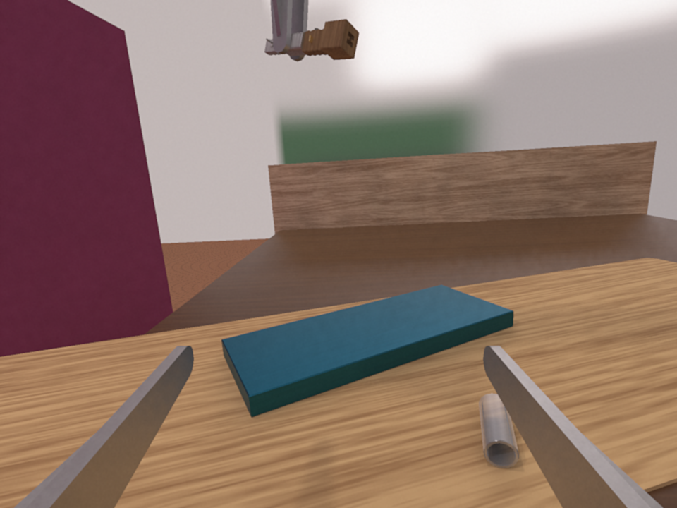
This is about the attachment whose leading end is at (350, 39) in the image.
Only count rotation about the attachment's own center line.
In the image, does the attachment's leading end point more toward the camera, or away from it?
Toward
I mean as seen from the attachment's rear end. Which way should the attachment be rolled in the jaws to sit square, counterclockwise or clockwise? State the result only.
Clockwise
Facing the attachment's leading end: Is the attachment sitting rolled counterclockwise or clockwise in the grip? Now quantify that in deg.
Clockwise, 7°
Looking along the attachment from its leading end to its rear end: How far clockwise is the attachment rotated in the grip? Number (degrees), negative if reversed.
7
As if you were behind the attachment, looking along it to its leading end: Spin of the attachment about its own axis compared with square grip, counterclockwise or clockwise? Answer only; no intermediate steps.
Counterclockwise
